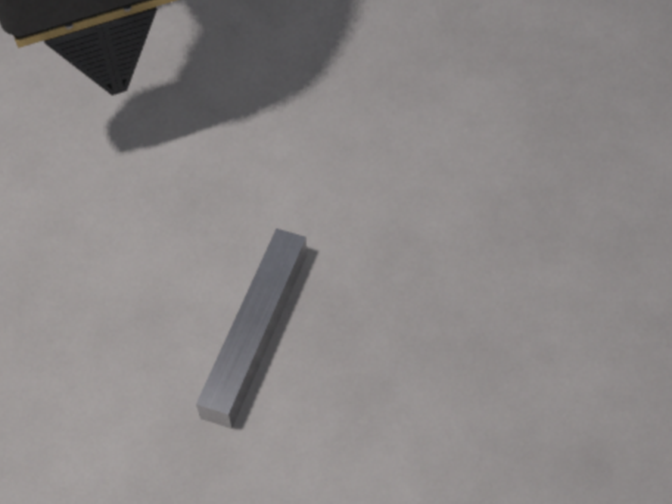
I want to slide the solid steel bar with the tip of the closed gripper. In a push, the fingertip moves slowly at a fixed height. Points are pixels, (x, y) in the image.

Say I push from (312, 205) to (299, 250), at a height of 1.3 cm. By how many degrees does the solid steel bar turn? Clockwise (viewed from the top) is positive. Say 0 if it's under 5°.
0
